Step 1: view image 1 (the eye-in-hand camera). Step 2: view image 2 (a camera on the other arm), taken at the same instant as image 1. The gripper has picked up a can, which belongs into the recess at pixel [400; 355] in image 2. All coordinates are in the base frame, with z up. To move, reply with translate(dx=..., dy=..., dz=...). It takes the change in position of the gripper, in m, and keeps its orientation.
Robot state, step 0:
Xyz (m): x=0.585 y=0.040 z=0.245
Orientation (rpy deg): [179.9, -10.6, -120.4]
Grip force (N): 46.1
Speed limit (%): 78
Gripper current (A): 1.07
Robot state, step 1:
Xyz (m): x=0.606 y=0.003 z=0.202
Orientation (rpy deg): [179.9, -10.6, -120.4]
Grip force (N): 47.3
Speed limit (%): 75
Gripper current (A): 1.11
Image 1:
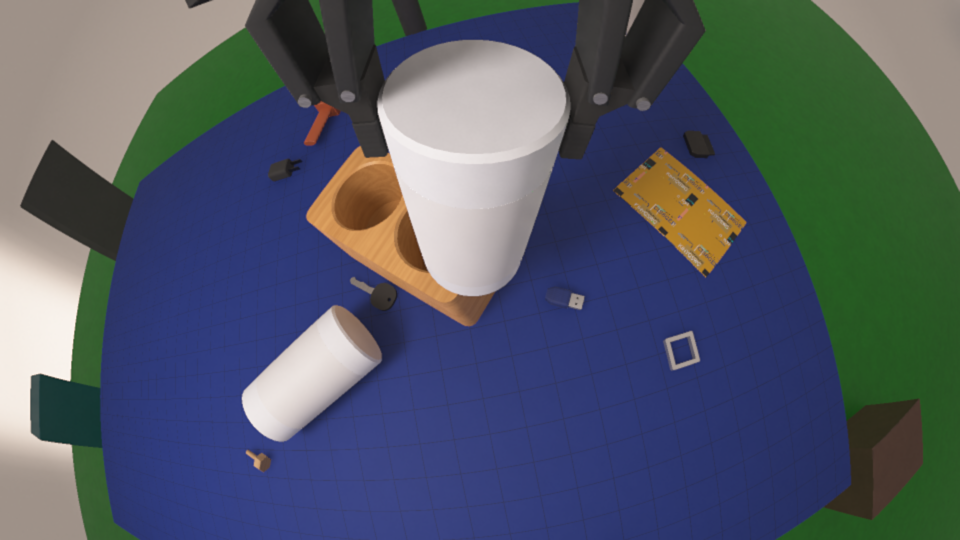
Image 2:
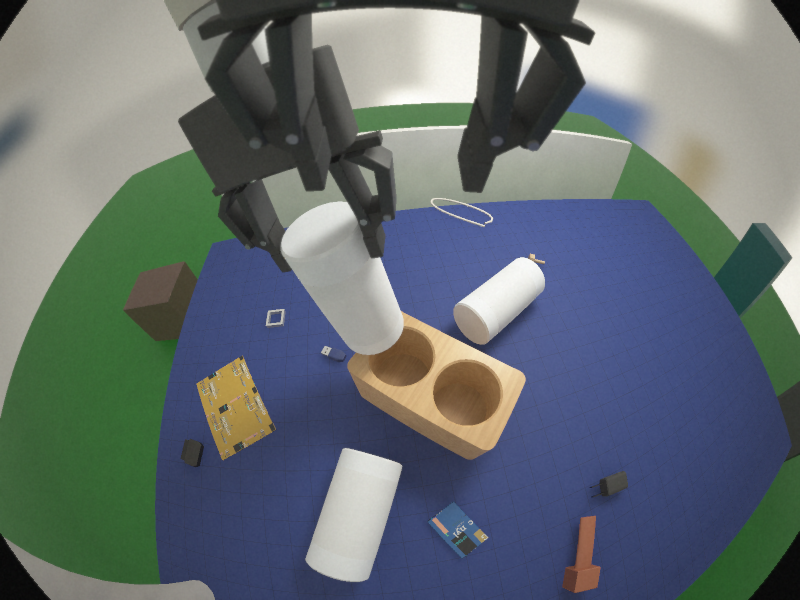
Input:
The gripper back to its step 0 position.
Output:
translate(dx=-0.021, dy=0.037, dz=0.043)

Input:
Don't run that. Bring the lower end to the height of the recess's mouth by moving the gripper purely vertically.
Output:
translate(dx=0.000, dy=0.000, dz=-0.013)
